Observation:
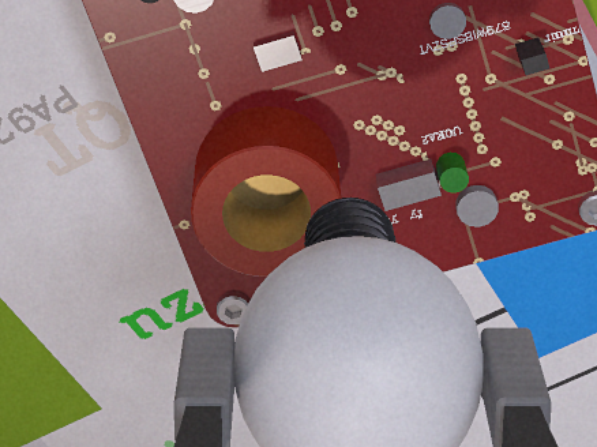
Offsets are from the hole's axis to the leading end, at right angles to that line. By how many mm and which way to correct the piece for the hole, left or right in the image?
13.2 mm left
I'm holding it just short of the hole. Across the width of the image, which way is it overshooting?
To the right.
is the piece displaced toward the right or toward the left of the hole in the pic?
toward the right
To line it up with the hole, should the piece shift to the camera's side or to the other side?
the other side
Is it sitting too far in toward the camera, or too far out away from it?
Too far in toward the camera
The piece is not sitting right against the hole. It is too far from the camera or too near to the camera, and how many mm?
Too near to the camera, by 13.4 mm.
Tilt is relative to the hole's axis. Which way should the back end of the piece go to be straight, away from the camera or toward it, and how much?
Away from the camera, 3 degrees.
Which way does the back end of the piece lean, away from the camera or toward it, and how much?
Toward the camera, 3 degrees.
